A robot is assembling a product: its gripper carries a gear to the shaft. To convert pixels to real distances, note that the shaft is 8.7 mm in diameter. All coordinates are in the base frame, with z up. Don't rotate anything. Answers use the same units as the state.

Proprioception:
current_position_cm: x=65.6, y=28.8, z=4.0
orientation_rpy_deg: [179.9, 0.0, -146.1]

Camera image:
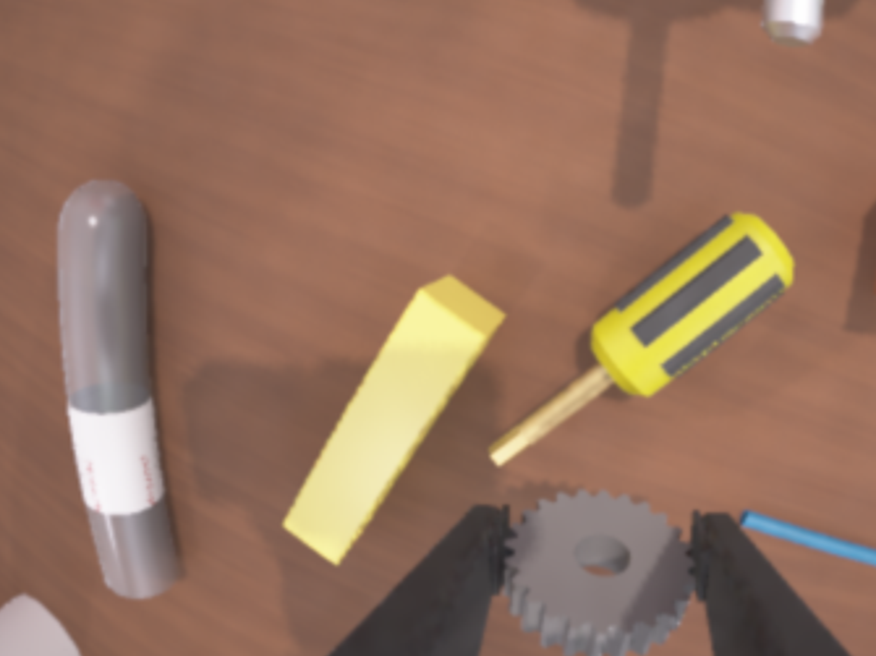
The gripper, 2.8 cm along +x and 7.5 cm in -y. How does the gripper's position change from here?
x=2.8, y=-7.5, z=0.0
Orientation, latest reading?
[179.9, 0.0, -146.1]
